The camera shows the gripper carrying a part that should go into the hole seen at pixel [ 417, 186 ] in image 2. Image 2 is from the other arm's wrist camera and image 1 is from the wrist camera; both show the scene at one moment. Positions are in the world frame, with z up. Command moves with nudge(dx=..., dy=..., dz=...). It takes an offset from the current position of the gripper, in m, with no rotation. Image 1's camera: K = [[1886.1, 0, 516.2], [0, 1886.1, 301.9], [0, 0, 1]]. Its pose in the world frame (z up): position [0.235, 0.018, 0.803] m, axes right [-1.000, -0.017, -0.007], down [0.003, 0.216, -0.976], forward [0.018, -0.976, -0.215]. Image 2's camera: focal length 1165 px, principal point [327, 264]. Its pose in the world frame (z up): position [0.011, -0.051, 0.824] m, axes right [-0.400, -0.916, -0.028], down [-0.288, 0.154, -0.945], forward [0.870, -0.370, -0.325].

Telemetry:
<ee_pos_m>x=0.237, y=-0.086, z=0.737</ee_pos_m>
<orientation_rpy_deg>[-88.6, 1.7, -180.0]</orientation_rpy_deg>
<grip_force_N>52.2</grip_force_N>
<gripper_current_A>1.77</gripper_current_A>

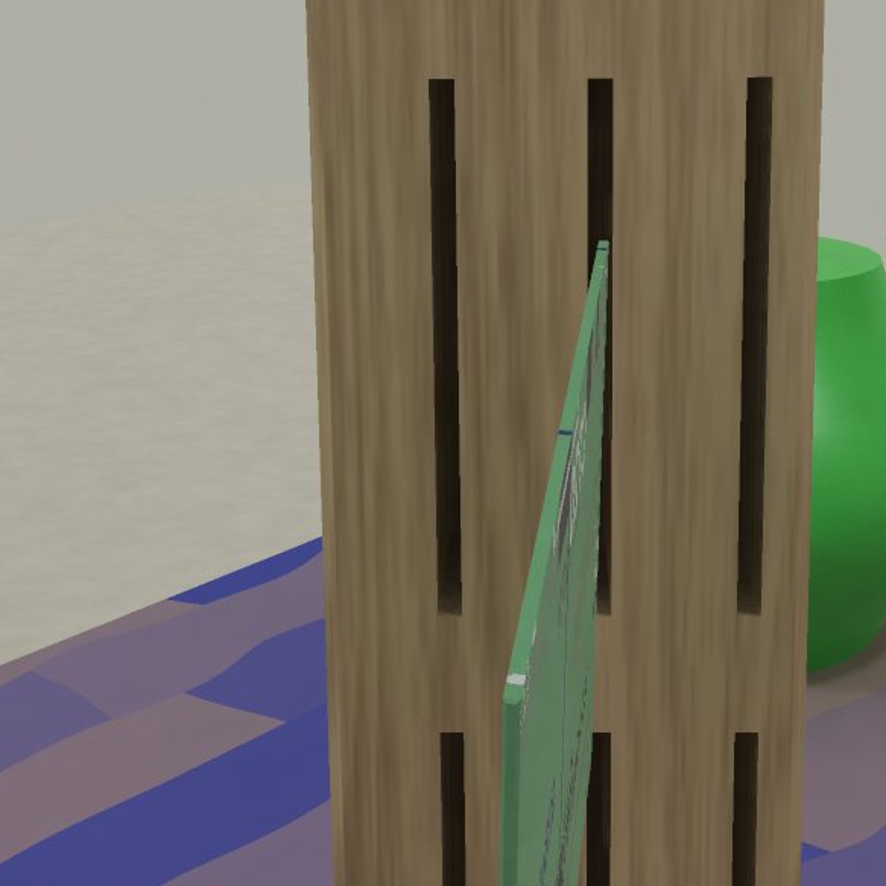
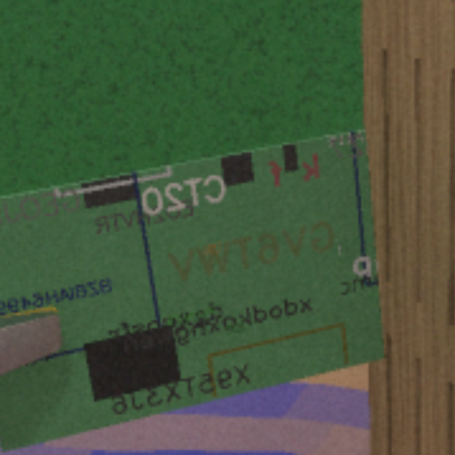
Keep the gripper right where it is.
nudge(dx=0.000, dy=0.000, dz=0.000)

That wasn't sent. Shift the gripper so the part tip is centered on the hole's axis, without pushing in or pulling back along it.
nudge(dx=-0.001, dy=0.000, dz=0.013)

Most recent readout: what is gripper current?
1.77 A
